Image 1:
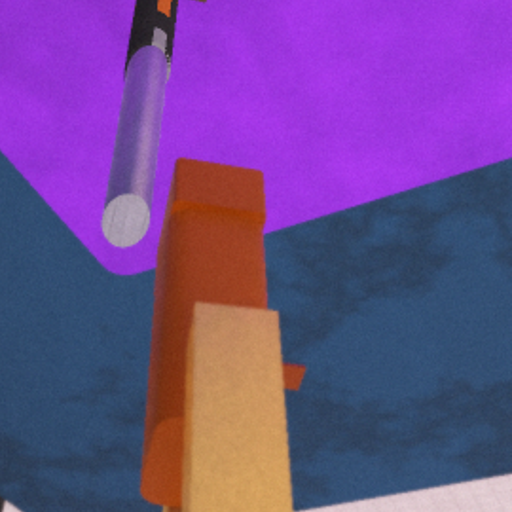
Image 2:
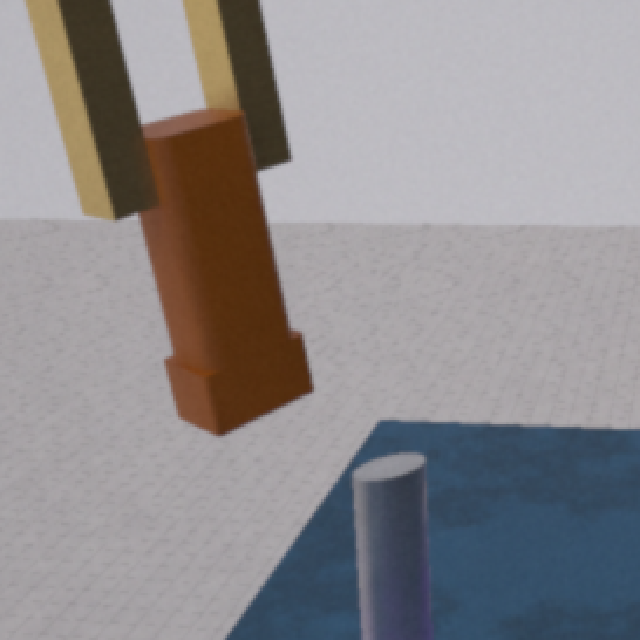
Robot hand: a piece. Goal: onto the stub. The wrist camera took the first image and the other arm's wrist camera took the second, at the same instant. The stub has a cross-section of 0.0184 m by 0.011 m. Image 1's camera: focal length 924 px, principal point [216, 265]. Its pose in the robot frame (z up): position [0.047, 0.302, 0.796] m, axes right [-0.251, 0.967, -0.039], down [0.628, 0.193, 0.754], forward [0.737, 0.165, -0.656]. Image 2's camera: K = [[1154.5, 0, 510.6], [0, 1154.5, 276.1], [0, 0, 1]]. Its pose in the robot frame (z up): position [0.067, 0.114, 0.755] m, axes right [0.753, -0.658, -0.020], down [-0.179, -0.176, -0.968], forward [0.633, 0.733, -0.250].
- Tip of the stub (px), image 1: [125, 221]
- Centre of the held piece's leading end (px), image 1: [208, 213]
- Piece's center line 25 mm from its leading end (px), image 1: [207, 297]
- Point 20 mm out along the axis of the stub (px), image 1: [116, 287]
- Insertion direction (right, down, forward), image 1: [0.04, -0.75, 0.66]
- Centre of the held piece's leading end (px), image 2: [247, 404]
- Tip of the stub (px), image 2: [389, 466]
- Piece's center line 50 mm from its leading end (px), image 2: [195, 182]
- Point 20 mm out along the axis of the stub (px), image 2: [385, 382]
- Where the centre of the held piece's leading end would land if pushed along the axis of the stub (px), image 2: [253, 481]
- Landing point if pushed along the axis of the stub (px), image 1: [212, 152]

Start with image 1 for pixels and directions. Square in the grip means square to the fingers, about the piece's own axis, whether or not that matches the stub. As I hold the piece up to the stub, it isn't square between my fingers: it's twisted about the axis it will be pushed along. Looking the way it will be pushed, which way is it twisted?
Clockwise

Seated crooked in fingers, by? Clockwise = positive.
+3°

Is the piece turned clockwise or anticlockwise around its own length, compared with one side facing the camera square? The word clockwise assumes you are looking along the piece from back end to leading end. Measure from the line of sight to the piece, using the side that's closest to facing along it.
Clockwise

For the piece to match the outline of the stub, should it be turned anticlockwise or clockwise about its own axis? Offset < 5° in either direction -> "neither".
neither

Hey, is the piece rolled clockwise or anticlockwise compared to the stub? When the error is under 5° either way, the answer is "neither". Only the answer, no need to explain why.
neither

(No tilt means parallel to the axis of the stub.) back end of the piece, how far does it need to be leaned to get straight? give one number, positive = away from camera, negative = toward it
+8°

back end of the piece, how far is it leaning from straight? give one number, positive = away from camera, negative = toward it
-8°

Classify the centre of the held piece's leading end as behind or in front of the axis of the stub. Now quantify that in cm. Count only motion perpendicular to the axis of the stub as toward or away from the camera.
In front, 2.43 cm

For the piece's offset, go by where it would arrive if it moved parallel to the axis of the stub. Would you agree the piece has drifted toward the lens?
Yes

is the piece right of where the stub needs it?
yes

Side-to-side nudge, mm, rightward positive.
-17.6 mm

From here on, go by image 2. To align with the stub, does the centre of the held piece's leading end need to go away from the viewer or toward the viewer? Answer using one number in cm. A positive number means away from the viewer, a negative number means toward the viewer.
0.14

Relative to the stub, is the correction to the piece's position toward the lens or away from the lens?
Away from the lens
